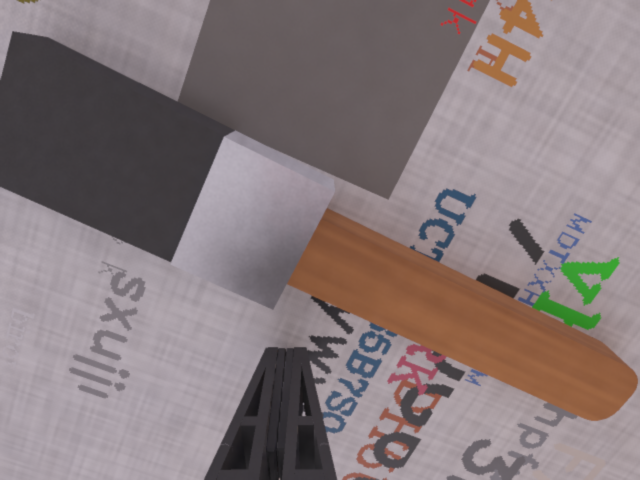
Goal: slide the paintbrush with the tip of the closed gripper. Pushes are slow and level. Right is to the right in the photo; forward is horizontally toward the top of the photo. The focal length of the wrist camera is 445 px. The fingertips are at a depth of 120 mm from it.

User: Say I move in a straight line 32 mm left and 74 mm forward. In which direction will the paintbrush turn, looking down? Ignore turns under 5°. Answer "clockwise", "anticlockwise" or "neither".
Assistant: clockwise

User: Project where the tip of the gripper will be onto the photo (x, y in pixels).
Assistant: [127, 68]

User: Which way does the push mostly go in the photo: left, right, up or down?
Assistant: up

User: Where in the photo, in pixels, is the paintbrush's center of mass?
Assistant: [308, 245]

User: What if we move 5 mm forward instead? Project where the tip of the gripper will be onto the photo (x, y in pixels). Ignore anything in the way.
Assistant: [286, 347]

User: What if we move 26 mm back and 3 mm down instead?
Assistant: [290, 431]

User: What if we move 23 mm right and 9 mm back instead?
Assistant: [371, 391]

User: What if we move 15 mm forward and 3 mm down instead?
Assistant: [286, 307]

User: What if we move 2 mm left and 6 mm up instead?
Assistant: [276, 378]
